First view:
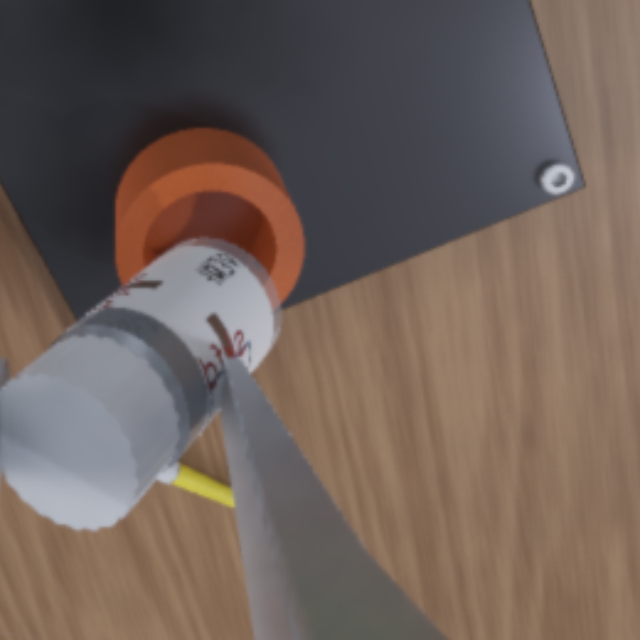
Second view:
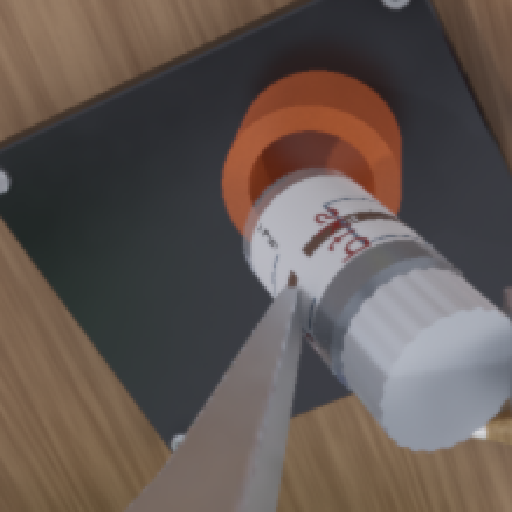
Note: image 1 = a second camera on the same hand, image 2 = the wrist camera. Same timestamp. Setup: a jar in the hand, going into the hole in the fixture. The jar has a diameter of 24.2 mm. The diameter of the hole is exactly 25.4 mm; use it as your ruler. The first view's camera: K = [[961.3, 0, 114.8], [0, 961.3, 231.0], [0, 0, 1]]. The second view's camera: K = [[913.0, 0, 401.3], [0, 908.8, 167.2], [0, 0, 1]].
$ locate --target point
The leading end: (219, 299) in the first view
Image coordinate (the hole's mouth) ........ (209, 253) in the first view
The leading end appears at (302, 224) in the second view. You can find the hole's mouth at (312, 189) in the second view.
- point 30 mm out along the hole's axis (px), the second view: (296, 263)
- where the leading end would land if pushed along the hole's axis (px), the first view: (210, 257)
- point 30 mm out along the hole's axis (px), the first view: (226, 330)

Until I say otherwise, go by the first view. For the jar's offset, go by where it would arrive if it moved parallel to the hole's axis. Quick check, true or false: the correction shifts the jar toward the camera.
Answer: True
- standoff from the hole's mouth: 17 mm
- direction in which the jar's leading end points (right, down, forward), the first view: [0.49, -0.33, 0.81]

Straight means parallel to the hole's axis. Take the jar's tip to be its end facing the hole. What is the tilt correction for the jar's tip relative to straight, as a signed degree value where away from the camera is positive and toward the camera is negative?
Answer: -8°

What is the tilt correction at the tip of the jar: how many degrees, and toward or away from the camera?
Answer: 8° toward the camera

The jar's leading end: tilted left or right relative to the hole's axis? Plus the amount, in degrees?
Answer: right, 28°
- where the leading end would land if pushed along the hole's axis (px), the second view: (311, 185)
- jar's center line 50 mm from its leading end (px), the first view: (67, 445)

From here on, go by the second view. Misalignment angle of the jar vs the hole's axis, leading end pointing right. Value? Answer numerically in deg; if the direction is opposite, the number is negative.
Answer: -29

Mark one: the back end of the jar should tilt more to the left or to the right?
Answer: left
